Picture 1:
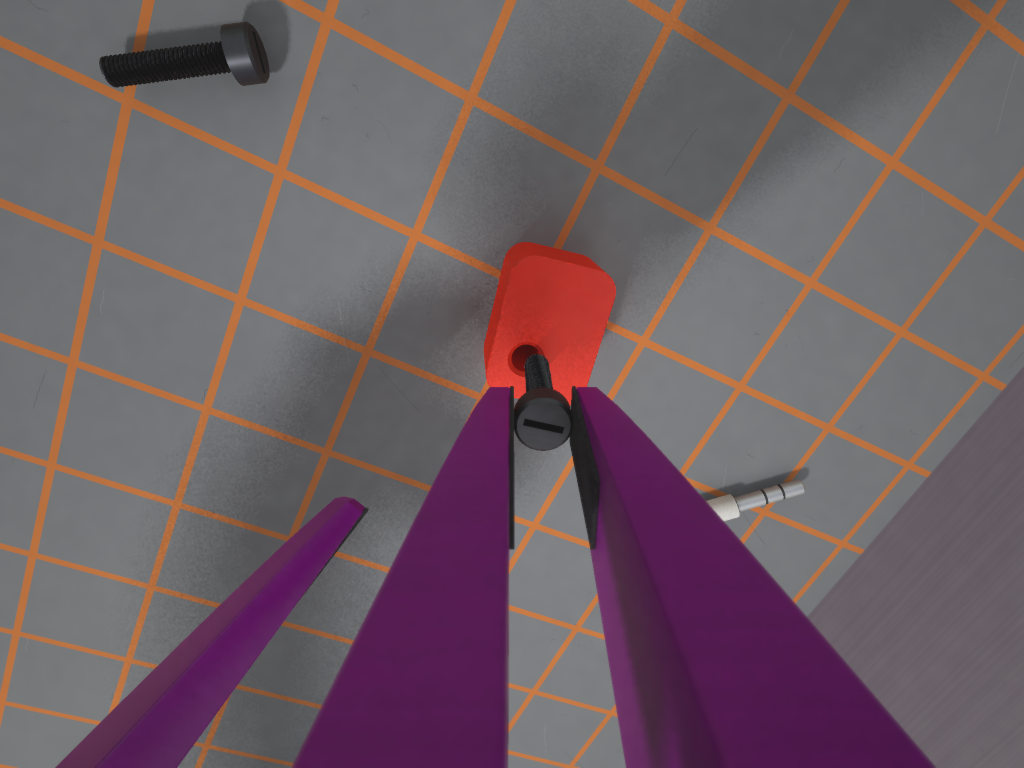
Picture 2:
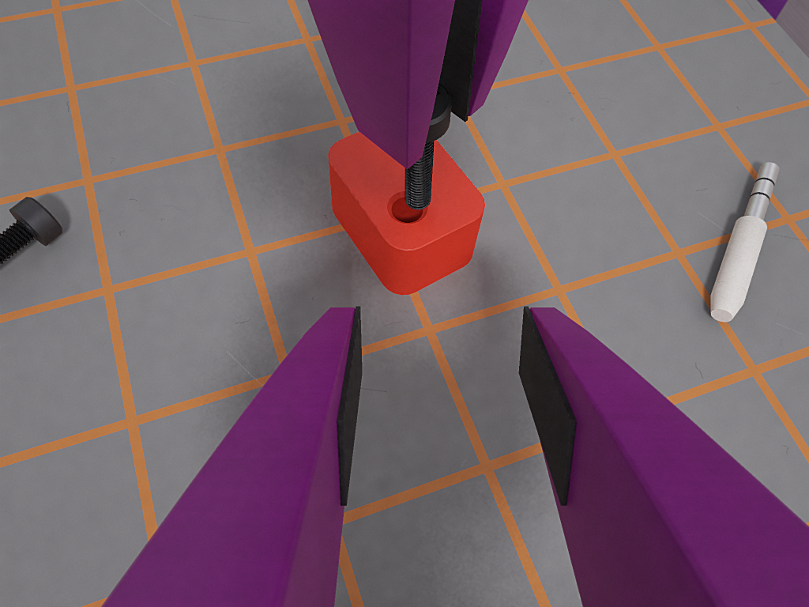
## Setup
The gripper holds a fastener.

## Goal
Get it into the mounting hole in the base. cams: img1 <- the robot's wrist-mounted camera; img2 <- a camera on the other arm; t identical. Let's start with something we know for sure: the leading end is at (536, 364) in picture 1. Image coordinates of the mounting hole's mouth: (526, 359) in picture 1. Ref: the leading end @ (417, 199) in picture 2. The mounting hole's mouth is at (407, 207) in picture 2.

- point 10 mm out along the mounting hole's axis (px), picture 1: (529, 371)
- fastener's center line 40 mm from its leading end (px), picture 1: (543, 421)
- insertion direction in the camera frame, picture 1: [-0.08, -0.39, 0.92]
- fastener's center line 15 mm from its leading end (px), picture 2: (418, 169)
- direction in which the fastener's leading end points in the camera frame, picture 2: [0.00, 0.43, 0.90]
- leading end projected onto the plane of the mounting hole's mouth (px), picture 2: (417, 203)
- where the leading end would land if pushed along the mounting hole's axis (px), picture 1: (535, 362)

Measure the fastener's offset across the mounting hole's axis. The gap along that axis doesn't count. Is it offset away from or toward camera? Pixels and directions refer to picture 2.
Away

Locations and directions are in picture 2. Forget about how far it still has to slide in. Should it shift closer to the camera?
Yes

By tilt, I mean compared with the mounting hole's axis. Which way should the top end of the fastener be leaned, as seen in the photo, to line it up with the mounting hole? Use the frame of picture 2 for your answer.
Right

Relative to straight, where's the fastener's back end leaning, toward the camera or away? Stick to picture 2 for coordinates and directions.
It's leaning toward the camera.

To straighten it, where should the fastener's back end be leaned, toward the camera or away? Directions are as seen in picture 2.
It should be leaned away from the camera.

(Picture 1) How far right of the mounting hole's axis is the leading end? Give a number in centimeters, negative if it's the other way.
0.27

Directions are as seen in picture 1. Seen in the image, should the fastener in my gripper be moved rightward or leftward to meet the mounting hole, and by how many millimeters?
Leftward, 2.7 mm

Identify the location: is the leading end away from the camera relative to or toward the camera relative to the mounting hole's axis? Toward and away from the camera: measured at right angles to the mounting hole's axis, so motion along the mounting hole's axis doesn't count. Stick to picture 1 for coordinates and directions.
away

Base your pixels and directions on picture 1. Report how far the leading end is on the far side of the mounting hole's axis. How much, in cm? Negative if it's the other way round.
0.20
